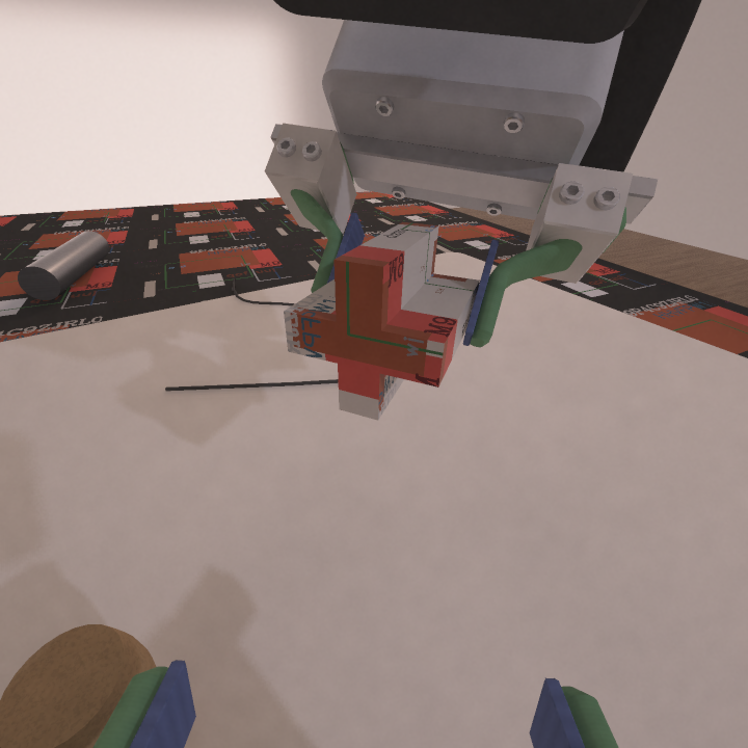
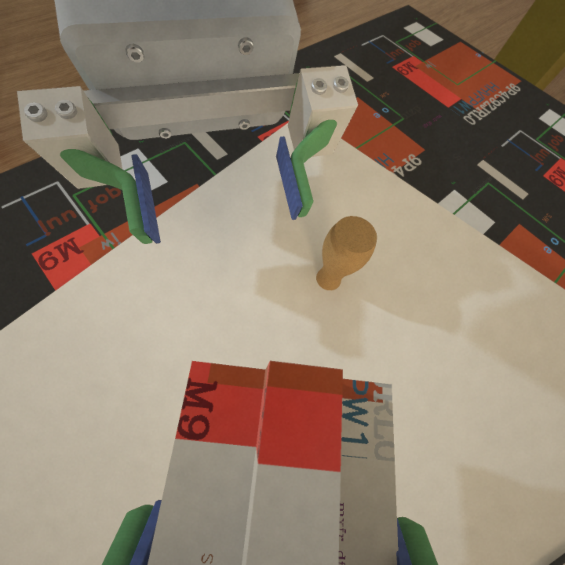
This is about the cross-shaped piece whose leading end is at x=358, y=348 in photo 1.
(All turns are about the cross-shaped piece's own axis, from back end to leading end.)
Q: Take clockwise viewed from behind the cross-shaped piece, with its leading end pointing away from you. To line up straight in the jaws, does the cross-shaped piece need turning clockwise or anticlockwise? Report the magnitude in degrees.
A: Anticlockwise, 5.3 degrees

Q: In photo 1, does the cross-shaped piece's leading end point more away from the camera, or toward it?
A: Toward

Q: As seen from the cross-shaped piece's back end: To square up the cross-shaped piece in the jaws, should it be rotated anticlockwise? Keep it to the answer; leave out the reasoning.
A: Yes

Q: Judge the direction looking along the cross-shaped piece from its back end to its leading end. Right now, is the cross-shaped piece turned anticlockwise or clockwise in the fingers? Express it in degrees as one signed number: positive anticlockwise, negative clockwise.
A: -5.3

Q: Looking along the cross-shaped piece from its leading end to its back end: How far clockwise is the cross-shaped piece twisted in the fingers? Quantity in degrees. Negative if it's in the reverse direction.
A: -5.3
